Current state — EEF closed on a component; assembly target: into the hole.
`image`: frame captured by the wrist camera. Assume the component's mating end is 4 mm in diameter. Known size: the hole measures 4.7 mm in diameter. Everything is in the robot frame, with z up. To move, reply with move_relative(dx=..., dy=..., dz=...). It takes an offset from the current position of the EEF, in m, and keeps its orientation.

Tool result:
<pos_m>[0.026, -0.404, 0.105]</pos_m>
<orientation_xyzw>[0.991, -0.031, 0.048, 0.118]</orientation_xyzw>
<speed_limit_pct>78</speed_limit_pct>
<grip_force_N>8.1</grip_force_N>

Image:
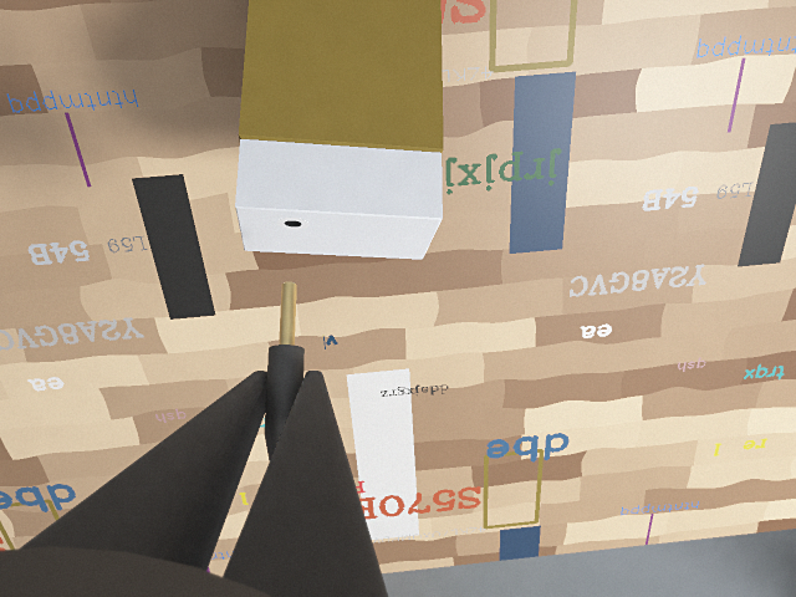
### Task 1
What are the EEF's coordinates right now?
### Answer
[0.026, -0.404, 0.105]
